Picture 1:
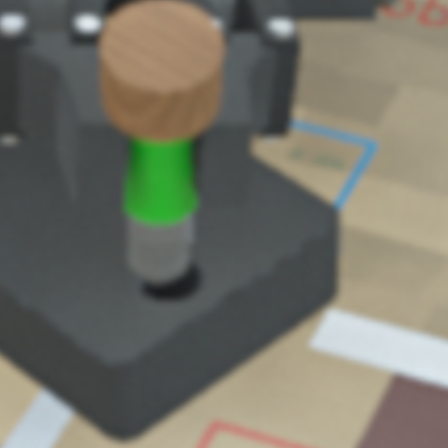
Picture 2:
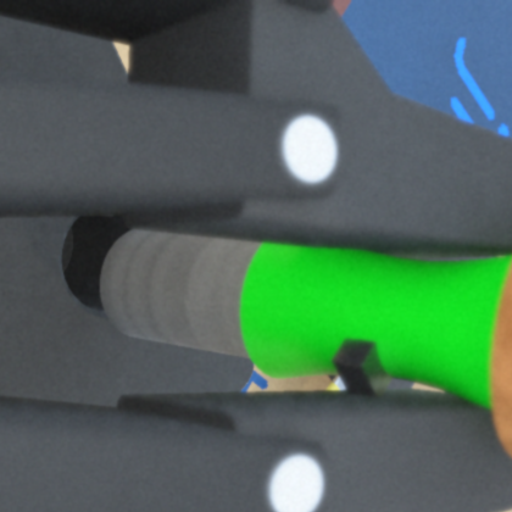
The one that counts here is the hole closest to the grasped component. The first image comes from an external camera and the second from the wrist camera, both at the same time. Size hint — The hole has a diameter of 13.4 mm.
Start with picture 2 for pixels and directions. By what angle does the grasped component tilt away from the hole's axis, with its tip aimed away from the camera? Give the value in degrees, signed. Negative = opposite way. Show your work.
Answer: Tip at [140, 282]
30 mm back along its center line: [355, 312]
If it were straight, that would be at [315, 318]
The difference has a component of 42.6 px further from the camera
At about 7.18 px/mm, that's 42.6 / 7.18 = 5.9 mm
Its tail end leans asin(5.9 / 30) = 11° that way, so its tip points nearer to the camera
Final answer: -11

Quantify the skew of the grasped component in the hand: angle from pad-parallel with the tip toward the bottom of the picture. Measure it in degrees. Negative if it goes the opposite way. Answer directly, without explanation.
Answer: -5

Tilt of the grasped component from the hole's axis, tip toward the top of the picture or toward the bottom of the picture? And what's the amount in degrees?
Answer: down, 3°

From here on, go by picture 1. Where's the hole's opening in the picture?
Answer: [169, 279]

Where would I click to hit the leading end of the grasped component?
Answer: [158, 258]

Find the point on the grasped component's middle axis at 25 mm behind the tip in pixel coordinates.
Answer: [159, 182]

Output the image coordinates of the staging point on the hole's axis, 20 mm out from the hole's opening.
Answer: [166, 206]

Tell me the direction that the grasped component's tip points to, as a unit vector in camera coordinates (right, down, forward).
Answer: [-0.06, 0.50, 0.87]

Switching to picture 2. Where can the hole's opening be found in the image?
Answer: [115, 258]

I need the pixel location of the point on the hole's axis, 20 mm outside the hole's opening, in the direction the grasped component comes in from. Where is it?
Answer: [217, 277]

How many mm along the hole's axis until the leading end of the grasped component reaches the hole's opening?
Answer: 5.9 mm

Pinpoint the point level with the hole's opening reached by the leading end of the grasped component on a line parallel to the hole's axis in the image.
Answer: [112, 276]

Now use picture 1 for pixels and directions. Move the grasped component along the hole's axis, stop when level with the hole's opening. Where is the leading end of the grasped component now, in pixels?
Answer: [159, 279]

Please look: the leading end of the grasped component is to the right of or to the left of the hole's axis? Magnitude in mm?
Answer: left, 2.2 mm

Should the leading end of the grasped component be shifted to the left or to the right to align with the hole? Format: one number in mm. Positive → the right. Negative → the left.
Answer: 2.2

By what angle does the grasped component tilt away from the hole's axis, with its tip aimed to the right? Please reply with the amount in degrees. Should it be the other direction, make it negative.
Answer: -2

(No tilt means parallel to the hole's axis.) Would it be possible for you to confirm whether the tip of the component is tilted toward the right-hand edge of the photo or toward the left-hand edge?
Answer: It is tilted toward the left-hand edge.
